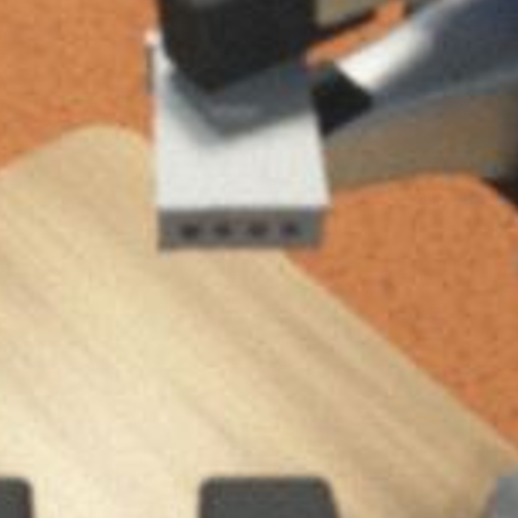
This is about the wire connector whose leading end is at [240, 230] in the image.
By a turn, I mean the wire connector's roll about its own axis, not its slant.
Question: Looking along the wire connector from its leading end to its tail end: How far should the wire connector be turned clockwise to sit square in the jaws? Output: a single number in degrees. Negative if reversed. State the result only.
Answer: -6.1
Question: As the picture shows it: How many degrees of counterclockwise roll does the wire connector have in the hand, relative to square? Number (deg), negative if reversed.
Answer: -6.1
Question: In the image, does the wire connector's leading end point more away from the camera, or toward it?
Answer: Toward
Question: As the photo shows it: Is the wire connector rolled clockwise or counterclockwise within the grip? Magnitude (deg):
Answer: Clockwise, 6.1°
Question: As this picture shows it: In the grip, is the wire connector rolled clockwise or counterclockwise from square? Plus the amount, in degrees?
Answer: Clockwise, 6.1°
